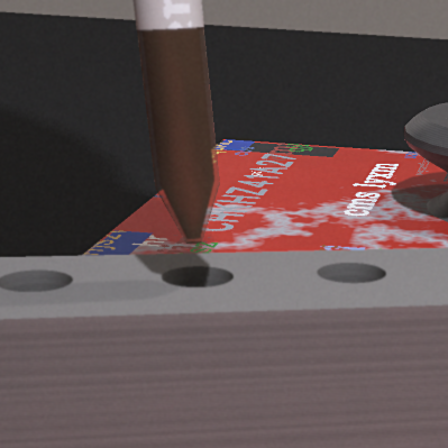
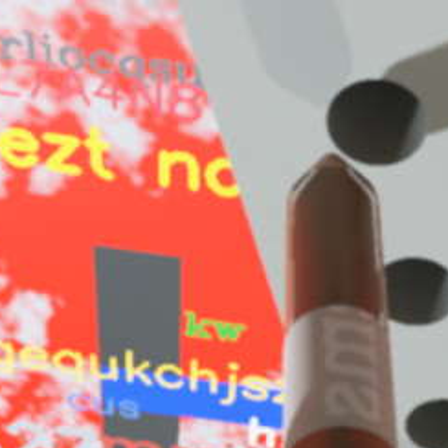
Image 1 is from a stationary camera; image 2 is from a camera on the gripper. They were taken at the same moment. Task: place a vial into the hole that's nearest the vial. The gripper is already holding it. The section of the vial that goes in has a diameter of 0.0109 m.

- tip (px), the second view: x=331, y=162
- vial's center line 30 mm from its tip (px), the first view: x=174, y=65
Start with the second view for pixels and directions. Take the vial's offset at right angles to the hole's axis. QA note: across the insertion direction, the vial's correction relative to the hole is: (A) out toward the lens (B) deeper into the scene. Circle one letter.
A
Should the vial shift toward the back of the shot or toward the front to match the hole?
Toward the front
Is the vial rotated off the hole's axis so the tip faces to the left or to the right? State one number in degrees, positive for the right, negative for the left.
-5.6
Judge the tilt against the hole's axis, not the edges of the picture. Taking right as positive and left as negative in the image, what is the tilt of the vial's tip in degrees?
-5.6°
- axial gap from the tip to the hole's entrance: 7.8 mm
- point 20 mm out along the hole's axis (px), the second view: x=364, y=225
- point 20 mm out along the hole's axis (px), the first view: x=193, y=166
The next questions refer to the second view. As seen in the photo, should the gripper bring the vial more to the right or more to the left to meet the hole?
It should bring it more to the right.
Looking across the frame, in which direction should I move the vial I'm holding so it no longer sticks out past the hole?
To the right.
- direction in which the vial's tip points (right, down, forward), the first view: [0.04, 0.95, 0.30]
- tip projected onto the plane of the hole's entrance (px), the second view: x=337, y=124
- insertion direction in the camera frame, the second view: [0.08, -0.78, 0.62]
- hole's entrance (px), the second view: x=376, y=123
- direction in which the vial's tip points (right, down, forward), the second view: [-0.03, -0.72, 0.69]
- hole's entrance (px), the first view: x=197, y=276
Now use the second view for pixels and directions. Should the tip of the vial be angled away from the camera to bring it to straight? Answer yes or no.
no
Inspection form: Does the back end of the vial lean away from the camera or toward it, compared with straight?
The back end leans 5.9° toward the camera.
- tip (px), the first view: x=194, y=242
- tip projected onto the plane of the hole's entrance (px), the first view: x=195, y=285
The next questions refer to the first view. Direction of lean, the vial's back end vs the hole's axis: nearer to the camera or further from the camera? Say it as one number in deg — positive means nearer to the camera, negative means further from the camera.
-7.0
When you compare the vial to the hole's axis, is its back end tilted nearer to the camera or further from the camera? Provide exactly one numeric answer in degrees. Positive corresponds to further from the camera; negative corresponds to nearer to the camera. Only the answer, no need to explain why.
+7.0
